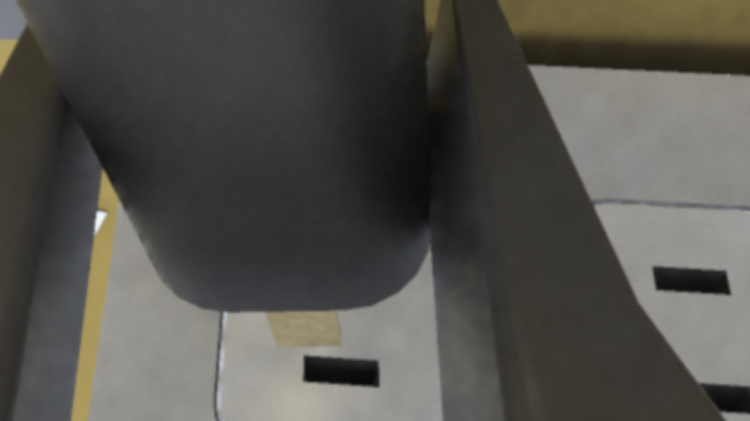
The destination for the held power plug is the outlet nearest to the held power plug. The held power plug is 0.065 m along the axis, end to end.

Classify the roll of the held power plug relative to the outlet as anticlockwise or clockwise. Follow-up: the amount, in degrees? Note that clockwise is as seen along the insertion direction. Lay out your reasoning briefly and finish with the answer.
Across its leading end, its midline runs from (279, 281) to (340, 280)
Matched to the outlet, that would run from (279, 280) to (340, 280)
So it's rolled about 2° anticlockwise
So: 2° anticlockwise

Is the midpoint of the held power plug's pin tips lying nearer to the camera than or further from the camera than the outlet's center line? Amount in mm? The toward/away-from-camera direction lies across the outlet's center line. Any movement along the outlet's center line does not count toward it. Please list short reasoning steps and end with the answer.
Leading end at (309, 280), outlet at (341, 313)
Gap along the axis ≈ 5.4 mm
Pushed straight in, it lands at (307, 303)
Its miss has a component of 3.8 px further from the camera
Scale that way ≈ 8.77 px/mm
Offset = 3.8 / 8.77 = 0.4 mm
So: 0.4 mm further

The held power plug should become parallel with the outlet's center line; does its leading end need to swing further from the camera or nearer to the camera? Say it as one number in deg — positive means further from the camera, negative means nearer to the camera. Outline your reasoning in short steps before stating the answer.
Leading end at (309, 280)
30 mm back along its center line: (271, 130)
If it were straight, that would be at (327, 115)
The difference has a component of 19.9 px nearer to the camera
At about 10.34 px/mm, that's 19.9 / 10.34 = 1.9 mm
Its back end leans asin(1.9 / 30) = 4° that way, so its leading end points further from the camera
So: -4

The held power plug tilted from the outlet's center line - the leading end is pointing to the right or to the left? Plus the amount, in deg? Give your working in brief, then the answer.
Leading end at (309, 280)
30 mm back along its center line: (271, 130)
If it were straight, that would be at (327, 115)
The difference has a component of 52.9 px to the left
At about 12.48 px/mm, that's 52.9 / 12.48 = 4.2 mm
Its back end leans asin(4.2 / 30) = 8° that way, so its leading end points to the right
So: 8° right

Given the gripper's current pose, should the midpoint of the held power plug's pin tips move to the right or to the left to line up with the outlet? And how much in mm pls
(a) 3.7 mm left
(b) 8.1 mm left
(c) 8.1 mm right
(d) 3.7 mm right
d

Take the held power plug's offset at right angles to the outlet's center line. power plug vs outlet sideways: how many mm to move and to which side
3.7 mm, right
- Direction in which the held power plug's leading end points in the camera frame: [0.19, 0.56, 0.81]
